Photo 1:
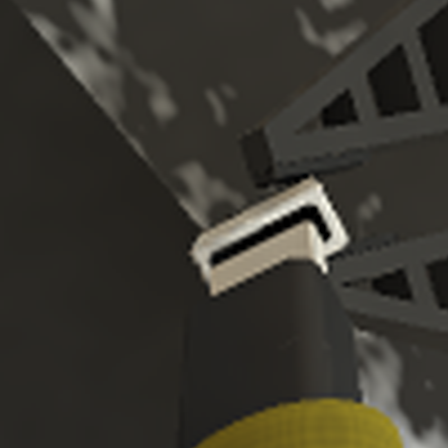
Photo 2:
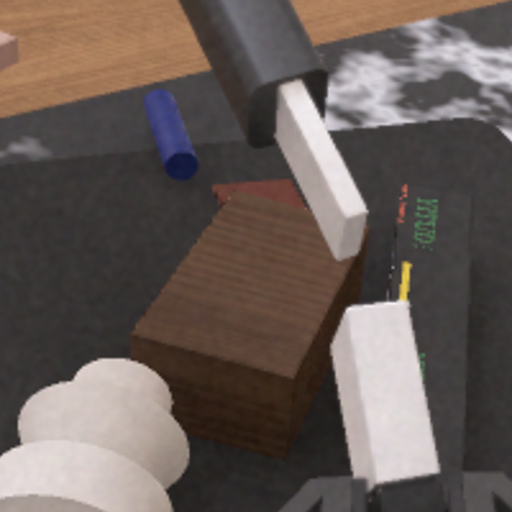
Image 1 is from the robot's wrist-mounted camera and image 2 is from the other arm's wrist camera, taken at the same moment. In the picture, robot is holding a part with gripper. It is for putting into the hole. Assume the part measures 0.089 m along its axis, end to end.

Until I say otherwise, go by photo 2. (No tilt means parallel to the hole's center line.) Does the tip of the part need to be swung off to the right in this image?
No.

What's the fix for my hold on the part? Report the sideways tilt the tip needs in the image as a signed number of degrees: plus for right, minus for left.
-15°

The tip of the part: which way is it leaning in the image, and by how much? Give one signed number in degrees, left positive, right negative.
-15°

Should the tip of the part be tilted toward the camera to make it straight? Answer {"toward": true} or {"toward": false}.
{"toward": false}

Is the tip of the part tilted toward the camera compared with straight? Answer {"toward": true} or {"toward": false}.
{"toward": true}

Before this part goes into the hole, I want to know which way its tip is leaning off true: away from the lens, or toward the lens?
Toward the lens
